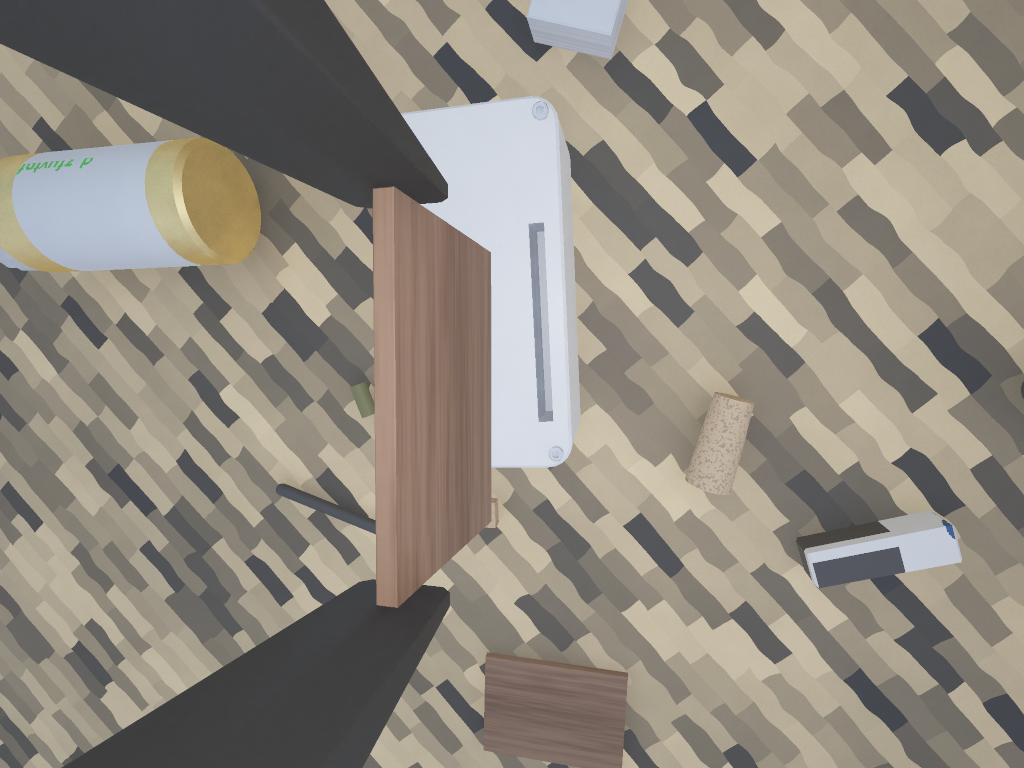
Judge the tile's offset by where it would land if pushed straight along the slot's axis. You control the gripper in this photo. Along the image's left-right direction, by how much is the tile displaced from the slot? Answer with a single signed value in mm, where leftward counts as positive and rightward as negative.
+6 mm
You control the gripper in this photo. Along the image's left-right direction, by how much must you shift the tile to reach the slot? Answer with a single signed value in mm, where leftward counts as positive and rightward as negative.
-6 mm
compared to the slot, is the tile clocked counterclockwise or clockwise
clockwise
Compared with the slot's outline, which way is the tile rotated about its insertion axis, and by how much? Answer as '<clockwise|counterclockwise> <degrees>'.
clockwise 2
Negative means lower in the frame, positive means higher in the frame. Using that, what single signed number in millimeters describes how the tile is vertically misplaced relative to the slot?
-14 mm
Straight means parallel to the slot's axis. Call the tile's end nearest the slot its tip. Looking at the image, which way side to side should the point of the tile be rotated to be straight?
Left
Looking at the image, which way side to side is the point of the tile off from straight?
Right
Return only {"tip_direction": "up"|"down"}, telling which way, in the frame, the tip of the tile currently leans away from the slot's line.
{"tip_direction": "down"}
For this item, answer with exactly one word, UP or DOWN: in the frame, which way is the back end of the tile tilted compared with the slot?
UP
